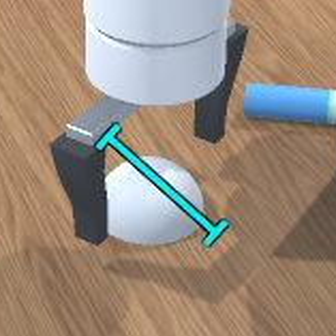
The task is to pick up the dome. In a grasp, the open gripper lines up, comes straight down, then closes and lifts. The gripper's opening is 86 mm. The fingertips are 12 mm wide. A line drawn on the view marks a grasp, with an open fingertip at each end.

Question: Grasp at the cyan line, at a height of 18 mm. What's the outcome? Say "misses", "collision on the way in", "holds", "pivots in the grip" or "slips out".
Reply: slips out
